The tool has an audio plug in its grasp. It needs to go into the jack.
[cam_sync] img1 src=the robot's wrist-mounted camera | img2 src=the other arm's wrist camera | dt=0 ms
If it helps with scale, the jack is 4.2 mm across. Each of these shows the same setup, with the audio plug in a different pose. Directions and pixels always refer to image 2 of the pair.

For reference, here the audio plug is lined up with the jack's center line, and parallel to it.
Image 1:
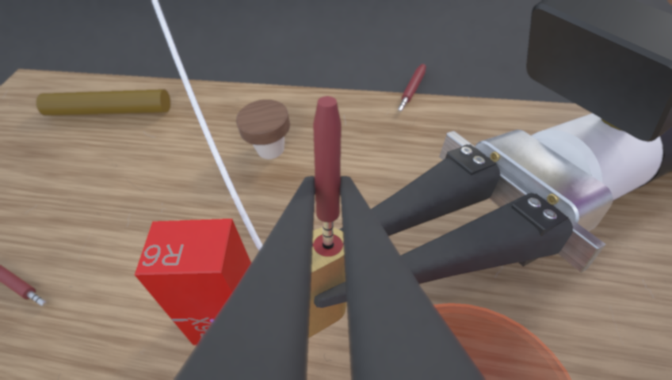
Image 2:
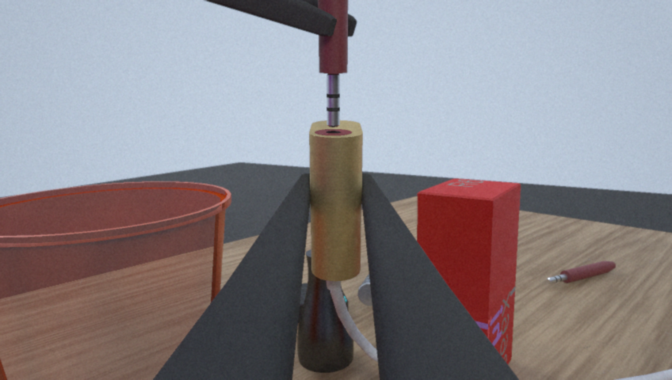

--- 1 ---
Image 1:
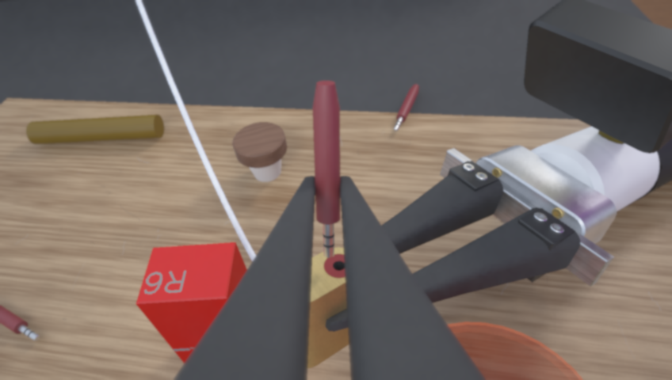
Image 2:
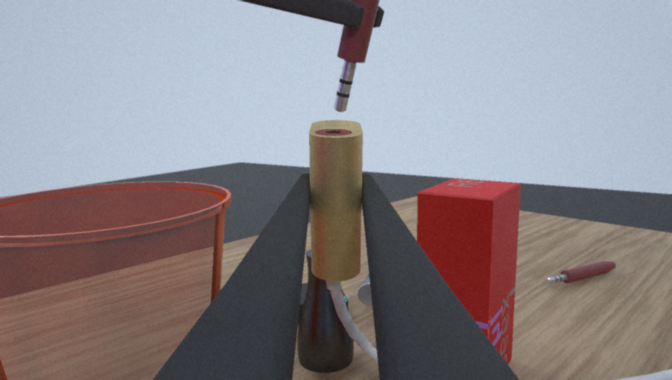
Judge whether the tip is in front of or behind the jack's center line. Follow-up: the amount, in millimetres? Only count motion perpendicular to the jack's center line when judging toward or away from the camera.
2.8 mm behind
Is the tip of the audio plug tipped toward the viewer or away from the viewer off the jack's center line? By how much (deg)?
8° away
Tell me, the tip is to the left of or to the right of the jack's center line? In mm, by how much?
1.6 mm right
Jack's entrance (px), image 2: (333, 132)
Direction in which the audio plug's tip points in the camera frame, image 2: [-0.21, 0.88, 0.42]

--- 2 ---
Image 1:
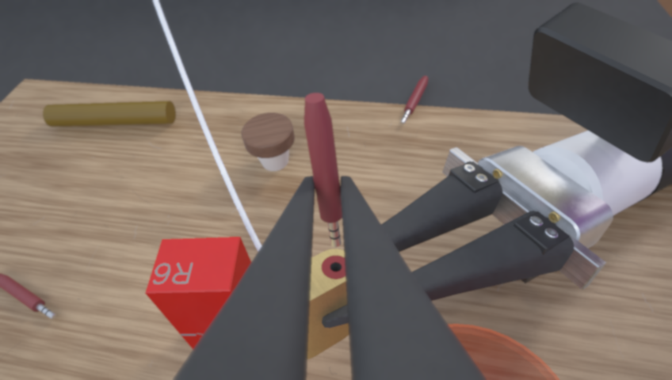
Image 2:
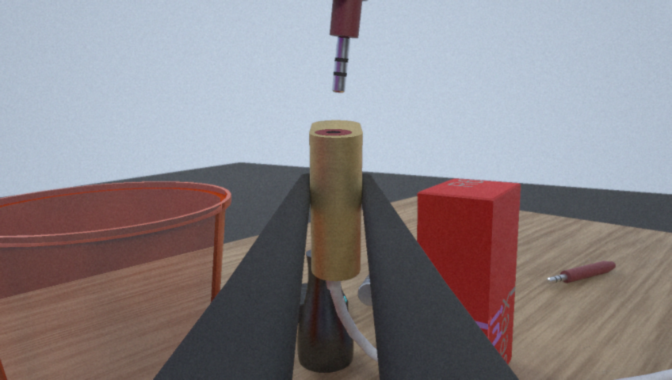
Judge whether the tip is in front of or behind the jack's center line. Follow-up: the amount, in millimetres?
0.8 mm in front
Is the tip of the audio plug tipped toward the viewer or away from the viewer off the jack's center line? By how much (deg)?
4° toward
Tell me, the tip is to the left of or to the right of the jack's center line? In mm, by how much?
1.3 mm right
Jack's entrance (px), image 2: (333, 132)
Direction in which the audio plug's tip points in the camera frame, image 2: [-0.10, 0.97, 0.24]

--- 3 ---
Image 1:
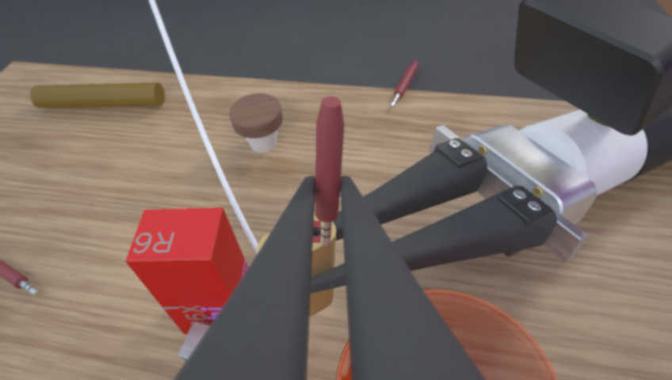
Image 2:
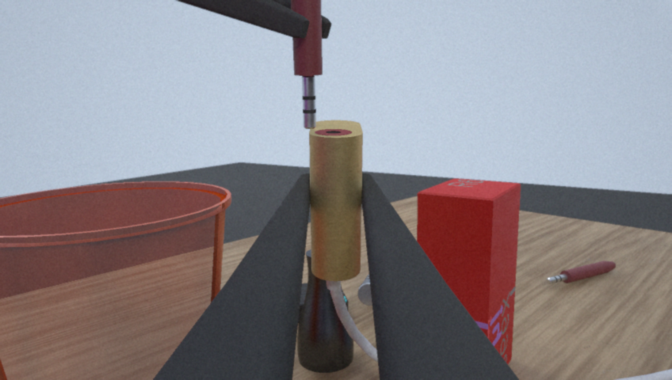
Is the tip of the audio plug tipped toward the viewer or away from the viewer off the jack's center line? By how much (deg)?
1° away
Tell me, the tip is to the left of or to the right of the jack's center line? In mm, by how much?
6.3 mm left
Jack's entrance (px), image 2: (333, 132)
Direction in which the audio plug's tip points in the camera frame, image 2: [0.01, 0.95, 0.32]

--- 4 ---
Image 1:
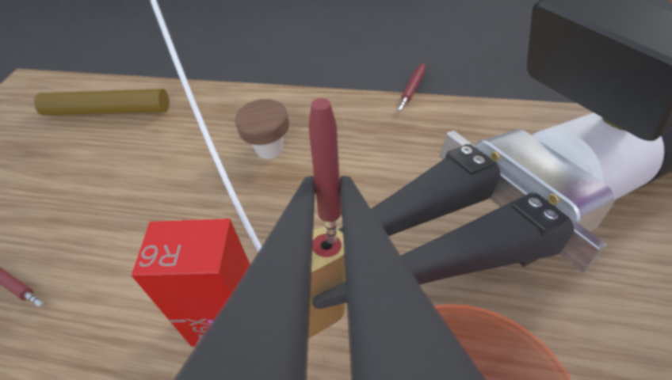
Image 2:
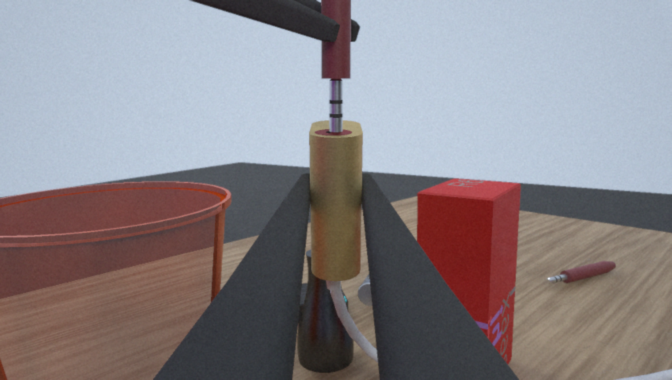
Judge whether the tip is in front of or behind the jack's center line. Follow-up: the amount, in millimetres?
2.5 mm in front
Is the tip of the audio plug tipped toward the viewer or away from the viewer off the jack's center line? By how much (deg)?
3° toward
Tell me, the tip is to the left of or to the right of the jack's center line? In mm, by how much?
0.7 mm right
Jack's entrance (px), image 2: (333, 132)
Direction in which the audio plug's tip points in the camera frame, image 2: [0.00, 0.97, 0.24]
